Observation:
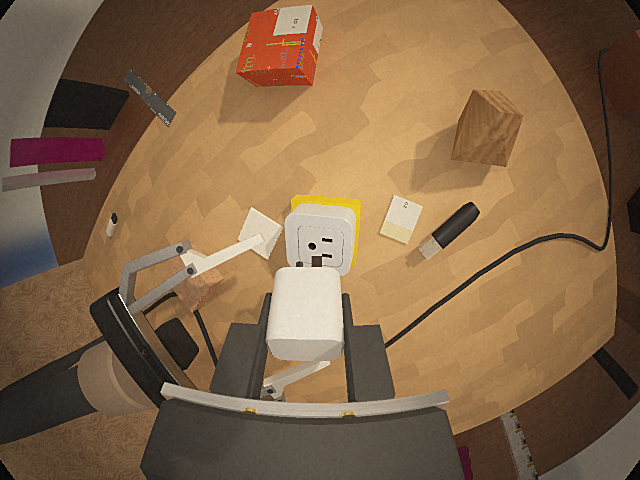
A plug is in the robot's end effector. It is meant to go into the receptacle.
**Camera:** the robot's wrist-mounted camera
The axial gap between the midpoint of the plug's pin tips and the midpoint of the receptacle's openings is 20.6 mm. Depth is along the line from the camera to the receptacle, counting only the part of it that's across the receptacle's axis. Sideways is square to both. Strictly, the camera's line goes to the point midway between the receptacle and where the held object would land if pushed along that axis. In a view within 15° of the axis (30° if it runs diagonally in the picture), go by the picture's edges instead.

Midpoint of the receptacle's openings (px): (320, 247)
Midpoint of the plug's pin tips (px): (308, 263)
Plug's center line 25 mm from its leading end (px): (307, 294)
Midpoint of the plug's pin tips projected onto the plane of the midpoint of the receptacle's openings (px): (317, 247)
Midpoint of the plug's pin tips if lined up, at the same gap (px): (312, 262)
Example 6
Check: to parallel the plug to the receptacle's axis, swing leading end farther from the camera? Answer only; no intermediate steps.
Yes
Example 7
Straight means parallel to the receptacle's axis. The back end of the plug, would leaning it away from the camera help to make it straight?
No
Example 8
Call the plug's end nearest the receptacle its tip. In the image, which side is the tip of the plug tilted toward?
Left
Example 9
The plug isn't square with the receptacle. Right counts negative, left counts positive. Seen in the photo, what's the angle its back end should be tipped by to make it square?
18°
